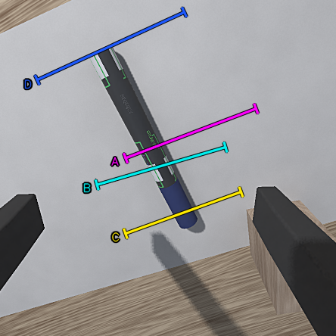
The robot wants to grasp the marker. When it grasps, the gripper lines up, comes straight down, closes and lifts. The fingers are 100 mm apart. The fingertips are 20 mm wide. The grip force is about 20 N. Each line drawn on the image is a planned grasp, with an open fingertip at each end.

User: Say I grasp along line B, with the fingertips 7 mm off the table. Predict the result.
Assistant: It's held firmly, and lifts cleanly.
